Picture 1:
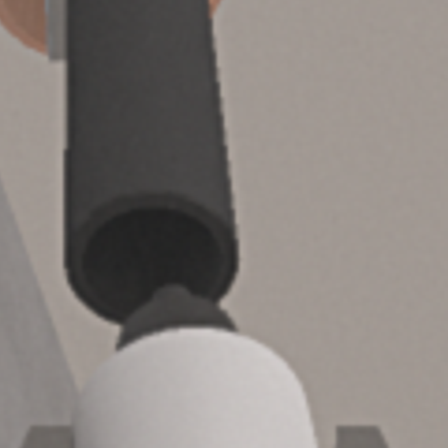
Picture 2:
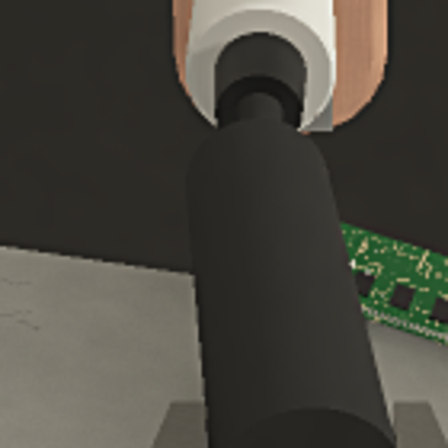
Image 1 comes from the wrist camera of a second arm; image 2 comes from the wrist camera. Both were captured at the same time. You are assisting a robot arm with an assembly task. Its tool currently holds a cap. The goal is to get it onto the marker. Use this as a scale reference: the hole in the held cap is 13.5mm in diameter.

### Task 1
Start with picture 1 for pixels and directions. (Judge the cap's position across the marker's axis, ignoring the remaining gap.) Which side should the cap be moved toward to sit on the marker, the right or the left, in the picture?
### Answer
right

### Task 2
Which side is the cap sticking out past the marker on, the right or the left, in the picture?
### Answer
left

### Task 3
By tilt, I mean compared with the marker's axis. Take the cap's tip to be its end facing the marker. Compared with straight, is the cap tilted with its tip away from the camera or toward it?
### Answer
It's tilted with its tip away from the camera.

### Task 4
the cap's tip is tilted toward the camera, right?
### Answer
no

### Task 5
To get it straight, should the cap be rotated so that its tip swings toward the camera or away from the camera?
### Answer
Toward the camera

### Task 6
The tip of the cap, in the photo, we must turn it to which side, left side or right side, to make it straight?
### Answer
right

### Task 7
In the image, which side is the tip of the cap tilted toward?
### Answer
Left

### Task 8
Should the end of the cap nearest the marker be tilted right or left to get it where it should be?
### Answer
right
